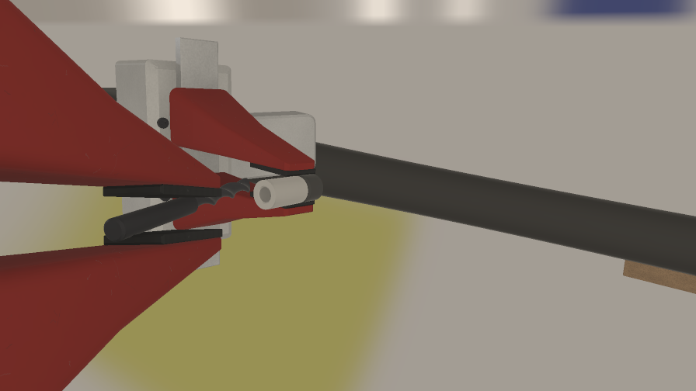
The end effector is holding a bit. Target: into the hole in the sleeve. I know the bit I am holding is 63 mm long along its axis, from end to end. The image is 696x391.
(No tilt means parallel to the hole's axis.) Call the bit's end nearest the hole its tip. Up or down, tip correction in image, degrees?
Down 5.1°
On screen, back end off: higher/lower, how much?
Lower, 5.1°
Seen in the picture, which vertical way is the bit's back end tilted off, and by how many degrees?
Down, 5.1°
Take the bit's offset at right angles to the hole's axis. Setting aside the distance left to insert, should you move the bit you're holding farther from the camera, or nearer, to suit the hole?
Farther
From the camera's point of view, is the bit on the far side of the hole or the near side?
The near side
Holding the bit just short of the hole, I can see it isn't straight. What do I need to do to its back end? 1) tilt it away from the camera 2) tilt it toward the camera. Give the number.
1
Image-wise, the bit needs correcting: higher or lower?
Lower
